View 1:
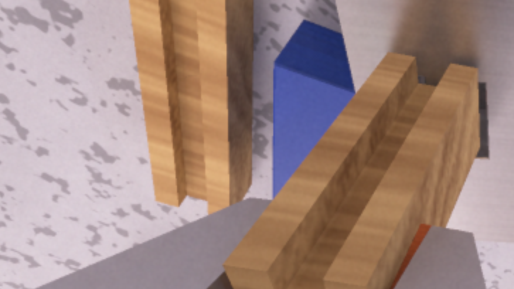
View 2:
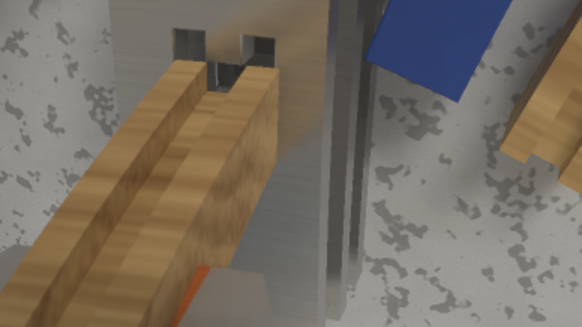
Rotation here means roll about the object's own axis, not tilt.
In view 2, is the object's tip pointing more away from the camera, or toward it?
Away
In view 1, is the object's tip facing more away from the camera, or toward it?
Away
